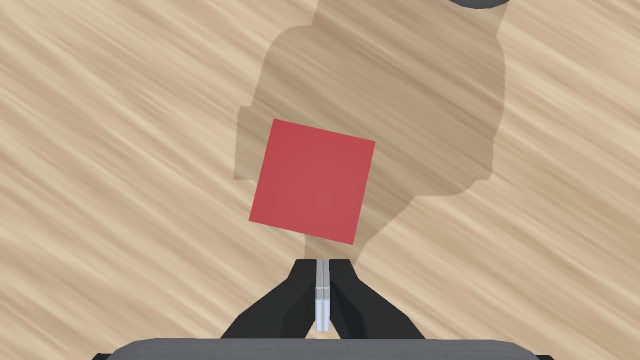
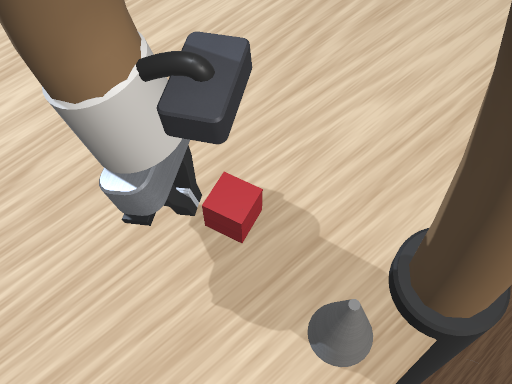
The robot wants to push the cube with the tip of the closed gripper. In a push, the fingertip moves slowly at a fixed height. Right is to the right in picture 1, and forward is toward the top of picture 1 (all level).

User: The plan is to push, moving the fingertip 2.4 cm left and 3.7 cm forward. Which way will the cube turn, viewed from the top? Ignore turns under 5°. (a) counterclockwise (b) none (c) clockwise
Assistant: c
